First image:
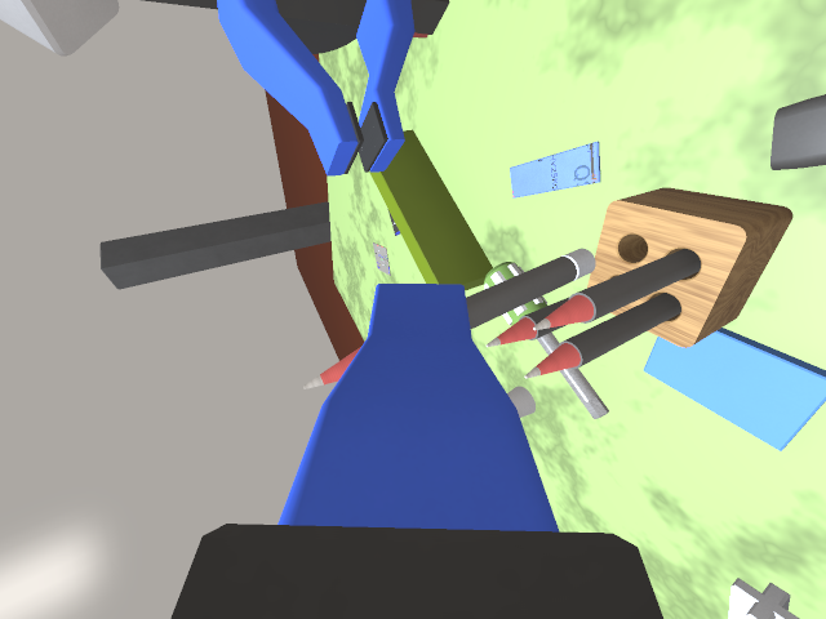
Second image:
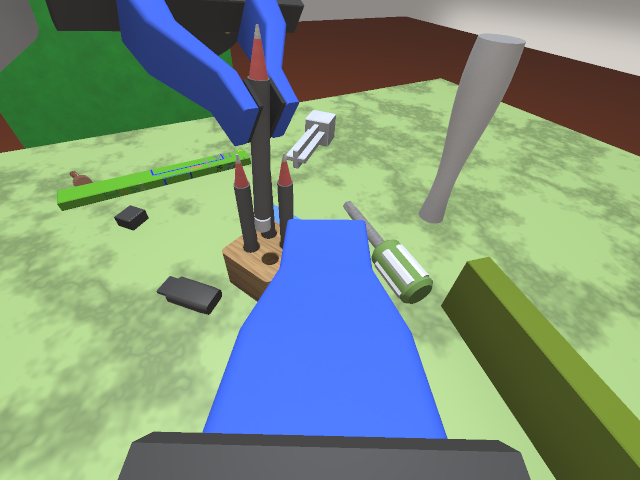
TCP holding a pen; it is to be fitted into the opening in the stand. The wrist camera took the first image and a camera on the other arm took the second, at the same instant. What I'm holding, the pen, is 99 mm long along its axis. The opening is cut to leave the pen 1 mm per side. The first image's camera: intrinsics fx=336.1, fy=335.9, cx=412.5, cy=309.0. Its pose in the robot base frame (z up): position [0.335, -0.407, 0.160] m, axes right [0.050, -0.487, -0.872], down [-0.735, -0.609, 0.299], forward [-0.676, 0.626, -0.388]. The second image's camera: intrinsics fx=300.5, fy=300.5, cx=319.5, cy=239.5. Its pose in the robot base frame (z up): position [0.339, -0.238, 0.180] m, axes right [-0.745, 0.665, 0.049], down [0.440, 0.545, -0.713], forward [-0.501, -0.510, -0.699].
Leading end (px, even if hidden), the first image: (585, 260)
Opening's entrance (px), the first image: (631, 249)
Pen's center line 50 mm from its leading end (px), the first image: (466, 314)
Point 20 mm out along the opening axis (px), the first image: (596, 261)
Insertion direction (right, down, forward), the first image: [0.87, -0.30, 0.39]
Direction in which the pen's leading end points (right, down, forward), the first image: [0.87, -0.36, 0.34]
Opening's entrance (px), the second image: (270, 258)
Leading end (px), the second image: (262, 228)
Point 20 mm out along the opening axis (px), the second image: (268, 236)
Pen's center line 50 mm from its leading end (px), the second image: (260, 147)
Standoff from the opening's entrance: 28 mm
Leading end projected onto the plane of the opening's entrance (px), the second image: (266, 260)
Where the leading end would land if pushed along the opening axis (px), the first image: (635, 242)
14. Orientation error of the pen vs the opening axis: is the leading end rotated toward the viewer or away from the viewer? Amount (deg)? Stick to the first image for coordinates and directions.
Toward, 3.2°
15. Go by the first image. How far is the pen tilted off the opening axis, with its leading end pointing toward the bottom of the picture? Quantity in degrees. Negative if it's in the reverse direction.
-3.4
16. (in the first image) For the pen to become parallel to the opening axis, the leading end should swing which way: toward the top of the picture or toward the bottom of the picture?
Down
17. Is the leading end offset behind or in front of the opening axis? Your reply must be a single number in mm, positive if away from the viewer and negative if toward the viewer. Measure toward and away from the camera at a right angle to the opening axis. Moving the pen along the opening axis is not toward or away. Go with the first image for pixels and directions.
-2
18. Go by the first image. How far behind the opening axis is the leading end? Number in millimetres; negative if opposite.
-2
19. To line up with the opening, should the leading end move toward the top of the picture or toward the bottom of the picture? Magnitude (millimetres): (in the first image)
Down, 2 mm
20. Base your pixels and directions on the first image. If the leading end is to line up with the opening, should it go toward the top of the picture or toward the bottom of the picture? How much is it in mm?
Down, 2 mm
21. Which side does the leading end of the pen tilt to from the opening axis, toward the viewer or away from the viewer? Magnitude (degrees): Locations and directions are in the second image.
Toward, 2.9°
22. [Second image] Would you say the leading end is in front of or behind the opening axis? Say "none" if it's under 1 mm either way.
In front
